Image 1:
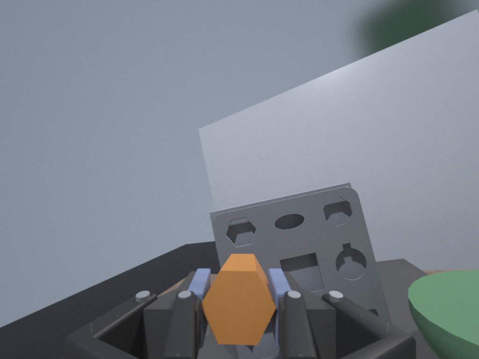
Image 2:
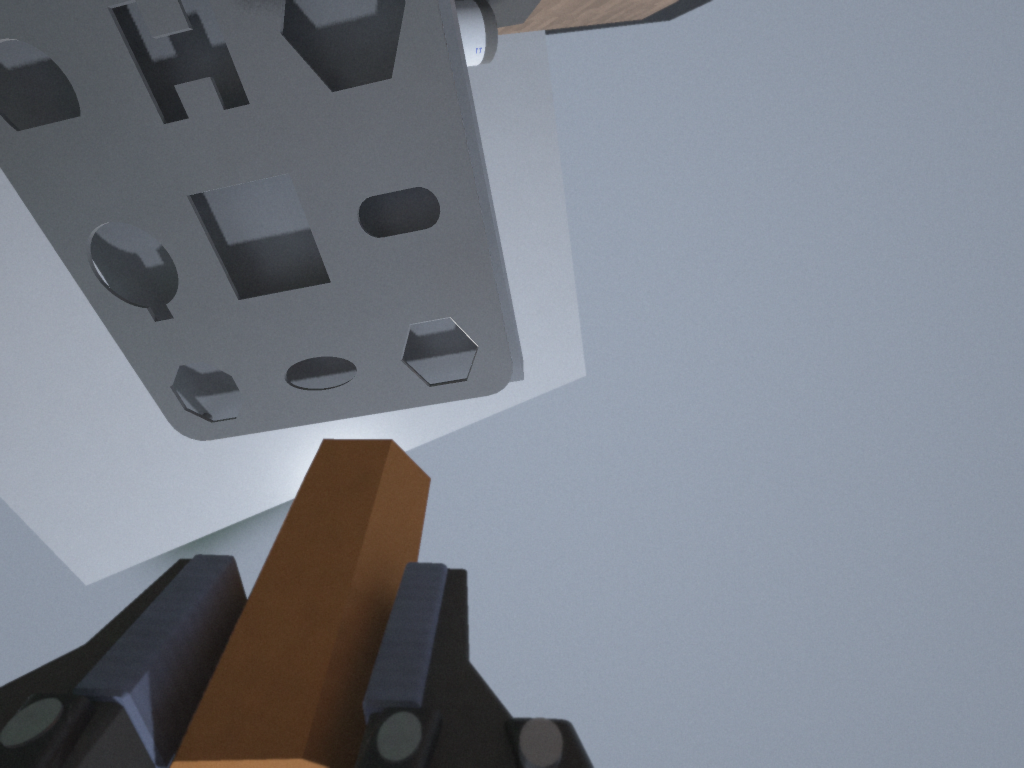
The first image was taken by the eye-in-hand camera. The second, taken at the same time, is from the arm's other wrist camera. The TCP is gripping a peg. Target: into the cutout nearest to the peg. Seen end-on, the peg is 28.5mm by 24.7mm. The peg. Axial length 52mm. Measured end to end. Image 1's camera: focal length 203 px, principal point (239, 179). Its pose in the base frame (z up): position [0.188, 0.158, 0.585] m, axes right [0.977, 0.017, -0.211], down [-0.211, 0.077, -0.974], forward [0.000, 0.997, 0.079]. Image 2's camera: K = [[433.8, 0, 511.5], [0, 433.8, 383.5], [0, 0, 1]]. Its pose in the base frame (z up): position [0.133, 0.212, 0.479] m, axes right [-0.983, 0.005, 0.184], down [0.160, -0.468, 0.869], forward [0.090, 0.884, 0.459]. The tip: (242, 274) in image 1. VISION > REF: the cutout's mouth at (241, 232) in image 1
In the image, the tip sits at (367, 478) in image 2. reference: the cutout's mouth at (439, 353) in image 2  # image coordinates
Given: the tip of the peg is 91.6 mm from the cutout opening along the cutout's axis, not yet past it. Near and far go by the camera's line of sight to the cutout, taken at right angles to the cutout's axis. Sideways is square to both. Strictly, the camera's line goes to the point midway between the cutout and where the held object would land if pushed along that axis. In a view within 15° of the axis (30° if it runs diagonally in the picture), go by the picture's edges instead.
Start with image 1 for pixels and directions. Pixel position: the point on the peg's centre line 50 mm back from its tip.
(238, 304)
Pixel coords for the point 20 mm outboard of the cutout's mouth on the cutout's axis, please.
(241, 235)
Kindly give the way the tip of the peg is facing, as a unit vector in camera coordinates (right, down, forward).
[0.05, 0.23, 0.97]
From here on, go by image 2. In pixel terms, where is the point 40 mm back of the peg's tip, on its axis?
(304, 681)
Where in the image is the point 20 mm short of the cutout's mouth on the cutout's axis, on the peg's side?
(431, 374)
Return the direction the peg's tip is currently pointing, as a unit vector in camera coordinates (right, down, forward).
[-0.02, -0.60, 0.80]
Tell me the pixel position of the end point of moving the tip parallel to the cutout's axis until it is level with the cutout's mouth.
(434, 331)
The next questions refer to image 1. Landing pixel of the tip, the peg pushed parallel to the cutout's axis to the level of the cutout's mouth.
(242, 241)
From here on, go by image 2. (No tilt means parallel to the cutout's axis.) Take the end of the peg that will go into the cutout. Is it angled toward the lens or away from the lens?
Toward the lens
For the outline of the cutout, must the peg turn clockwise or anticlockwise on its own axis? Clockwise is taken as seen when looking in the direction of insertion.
Anticlockwise
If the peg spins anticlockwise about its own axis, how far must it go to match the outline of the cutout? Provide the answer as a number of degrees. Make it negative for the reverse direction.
12
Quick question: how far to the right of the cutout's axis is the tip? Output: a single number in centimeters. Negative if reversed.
-0.5
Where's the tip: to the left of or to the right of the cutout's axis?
Left
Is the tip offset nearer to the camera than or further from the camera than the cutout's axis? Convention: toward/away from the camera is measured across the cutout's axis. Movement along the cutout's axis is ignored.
Nearer
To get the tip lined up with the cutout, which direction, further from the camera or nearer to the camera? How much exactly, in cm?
Further, 0.8 cm
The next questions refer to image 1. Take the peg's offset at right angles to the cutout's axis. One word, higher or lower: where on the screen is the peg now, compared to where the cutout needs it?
lower
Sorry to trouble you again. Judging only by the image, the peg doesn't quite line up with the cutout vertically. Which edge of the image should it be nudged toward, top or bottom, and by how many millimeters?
Top, 10 mm
